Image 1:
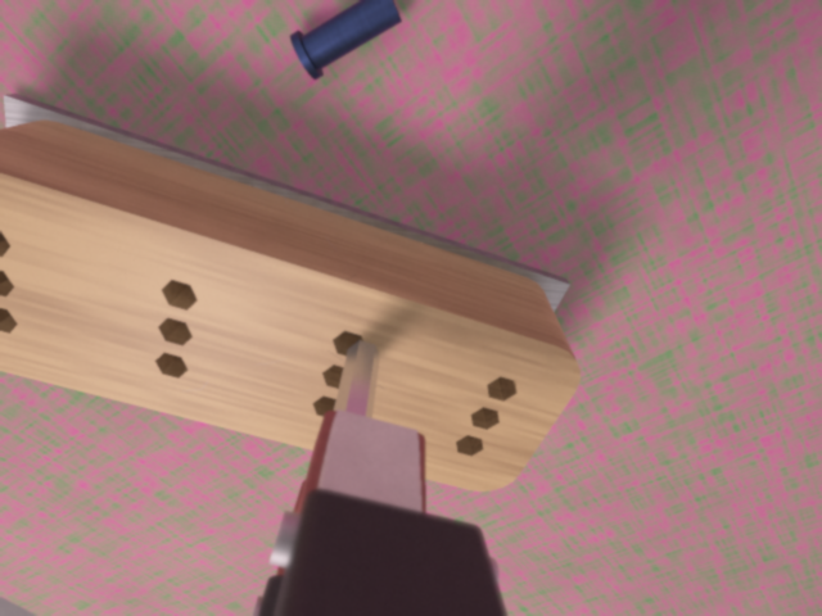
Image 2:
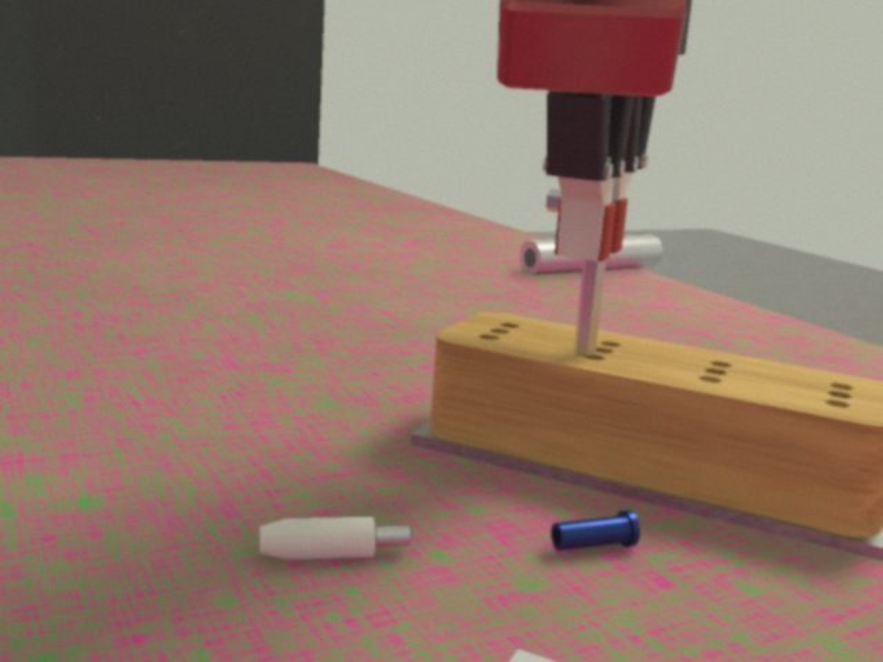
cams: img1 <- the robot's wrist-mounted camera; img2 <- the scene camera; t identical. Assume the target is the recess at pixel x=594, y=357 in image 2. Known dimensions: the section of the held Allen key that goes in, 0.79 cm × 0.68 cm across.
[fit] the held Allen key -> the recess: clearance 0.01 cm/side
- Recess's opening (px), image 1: [349, 344]
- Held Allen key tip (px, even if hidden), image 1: [364, 352]
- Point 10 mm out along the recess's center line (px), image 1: [343, 370]
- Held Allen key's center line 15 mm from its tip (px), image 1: [356, 393]
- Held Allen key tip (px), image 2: [584, 354]
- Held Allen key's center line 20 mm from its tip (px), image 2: [590, 298]
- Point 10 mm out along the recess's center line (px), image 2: [597, 329]
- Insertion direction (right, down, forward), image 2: [-0.07, 0.96, 0.26]
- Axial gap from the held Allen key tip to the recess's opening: 0.2 mm
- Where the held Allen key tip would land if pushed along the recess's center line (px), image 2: [584, 354]
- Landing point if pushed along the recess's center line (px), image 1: [364, 352]
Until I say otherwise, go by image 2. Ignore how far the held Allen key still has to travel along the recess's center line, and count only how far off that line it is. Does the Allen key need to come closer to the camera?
Yes.
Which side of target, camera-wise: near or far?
Far.
